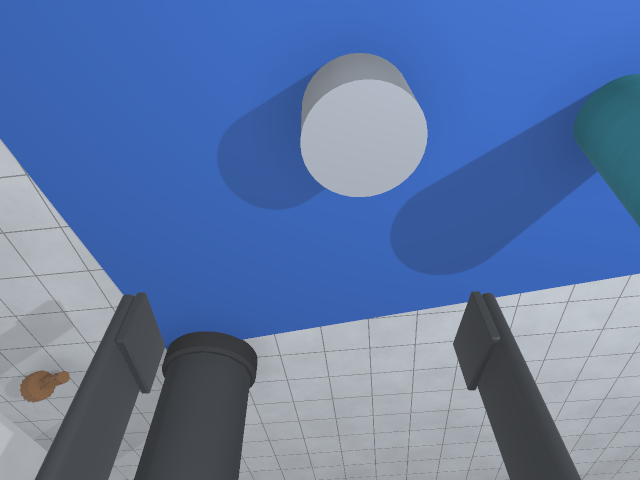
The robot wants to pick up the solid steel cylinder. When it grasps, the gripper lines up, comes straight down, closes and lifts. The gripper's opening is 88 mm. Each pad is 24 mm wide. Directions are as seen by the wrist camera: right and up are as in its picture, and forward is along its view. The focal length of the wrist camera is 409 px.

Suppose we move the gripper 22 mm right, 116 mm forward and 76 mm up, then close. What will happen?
It's held firmly, and lifts cleanly.

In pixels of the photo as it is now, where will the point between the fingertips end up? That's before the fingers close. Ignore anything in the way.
(353, 147)

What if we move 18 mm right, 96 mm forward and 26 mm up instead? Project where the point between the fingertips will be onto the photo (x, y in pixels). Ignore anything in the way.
(348, 234)

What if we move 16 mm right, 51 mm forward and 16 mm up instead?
(351, 256)

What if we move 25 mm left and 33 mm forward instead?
(244, 302)

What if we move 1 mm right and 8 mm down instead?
(314, 346)

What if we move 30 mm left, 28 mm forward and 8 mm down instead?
(229, 327)

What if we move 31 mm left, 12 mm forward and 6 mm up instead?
(215, 294)

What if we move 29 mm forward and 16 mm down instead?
(312, 347)
